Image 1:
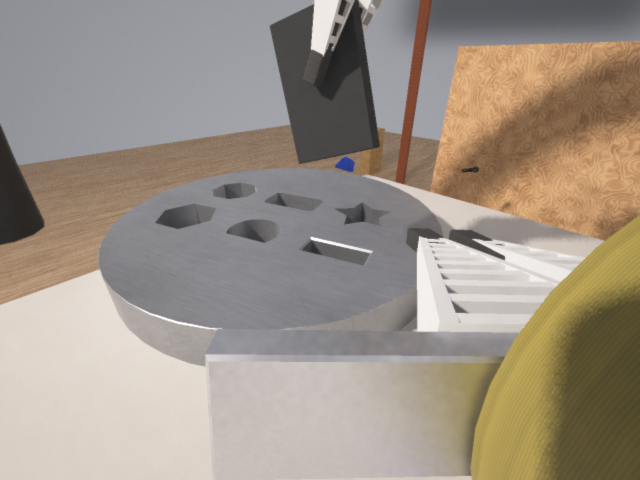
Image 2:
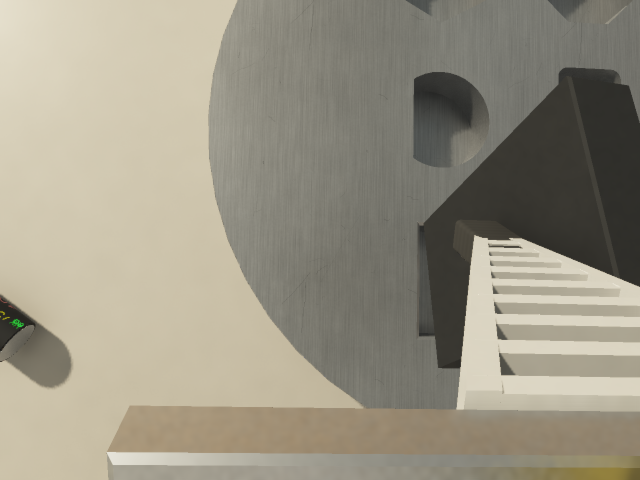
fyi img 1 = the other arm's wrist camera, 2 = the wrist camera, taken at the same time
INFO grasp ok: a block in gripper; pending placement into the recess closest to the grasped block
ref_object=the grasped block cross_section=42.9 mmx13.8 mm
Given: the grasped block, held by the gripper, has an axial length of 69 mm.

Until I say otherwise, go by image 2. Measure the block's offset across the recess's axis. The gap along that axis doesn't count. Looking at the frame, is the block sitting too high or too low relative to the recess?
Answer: Too low

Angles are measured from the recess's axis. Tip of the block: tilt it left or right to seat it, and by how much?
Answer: Right by 10°

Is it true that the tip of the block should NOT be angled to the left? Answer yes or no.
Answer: yes

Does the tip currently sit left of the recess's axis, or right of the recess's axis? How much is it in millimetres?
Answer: left, 17.6 mm

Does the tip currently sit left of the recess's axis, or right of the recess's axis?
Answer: left

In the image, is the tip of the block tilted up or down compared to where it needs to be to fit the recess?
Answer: down

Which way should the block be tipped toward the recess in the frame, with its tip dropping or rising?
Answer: rising
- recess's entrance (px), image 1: (335, 250)
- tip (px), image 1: (338, 155)
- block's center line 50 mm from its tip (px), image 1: (320, 55)
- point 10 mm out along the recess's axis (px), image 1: (336, 238)
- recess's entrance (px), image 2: (440, 280)
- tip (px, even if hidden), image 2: (451, 293)
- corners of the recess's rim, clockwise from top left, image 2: (420, 224), (461, 226), (461, 337), (419, 336)
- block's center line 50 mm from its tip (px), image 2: (558, 222)
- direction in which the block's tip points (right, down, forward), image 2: [-0.23, 0.38, 0.90]
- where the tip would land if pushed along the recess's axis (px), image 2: (399, 294)
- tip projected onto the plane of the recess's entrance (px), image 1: (334, 265)

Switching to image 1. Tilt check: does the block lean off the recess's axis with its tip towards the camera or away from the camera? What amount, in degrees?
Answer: towards, 15 deg

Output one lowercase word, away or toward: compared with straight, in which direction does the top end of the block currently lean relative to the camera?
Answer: away
